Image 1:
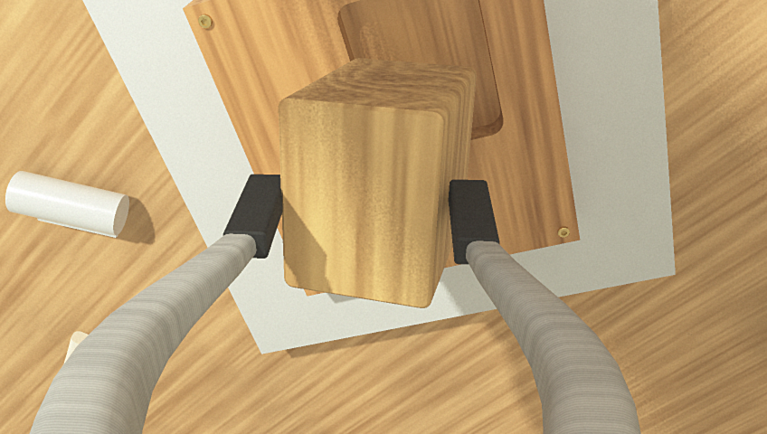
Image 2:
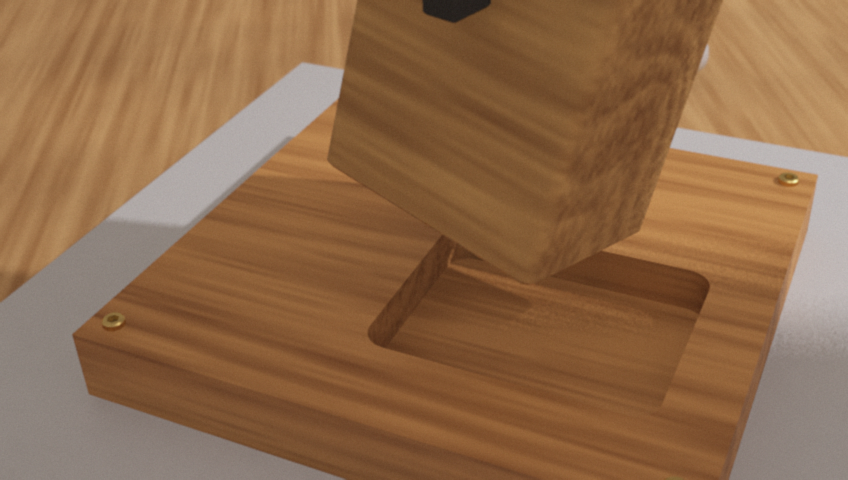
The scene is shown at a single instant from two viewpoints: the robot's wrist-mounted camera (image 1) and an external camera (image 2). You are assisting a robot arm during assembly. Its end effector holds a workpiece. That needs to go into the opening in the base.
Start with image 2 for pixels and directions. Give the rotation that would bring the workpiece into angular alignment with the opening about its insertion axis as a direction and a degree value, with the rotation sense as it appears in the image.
anticlockwise 16 deg

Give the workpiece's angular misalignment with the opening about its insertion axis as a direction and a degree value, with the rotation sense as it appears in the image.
clockwise 16 deg

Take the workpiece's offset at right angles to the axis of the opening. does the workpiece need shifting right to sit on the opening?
yes

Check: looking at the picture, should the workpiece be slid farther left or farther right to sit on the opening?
Farther right

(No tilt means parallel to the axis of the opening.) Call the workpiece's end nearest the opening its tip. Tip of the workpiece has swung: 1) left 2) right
1

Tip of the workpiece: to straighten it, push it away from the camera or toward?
Away

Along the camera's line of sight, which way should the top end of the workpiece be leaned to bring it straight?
Toward the camera

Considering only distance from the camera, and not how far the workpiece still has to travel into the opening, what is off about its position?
It is too far from the camera

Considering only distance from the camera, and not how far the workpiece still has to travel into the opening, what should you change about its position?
Move it closer to the camera

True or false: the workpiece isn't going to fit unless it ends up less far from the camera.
True
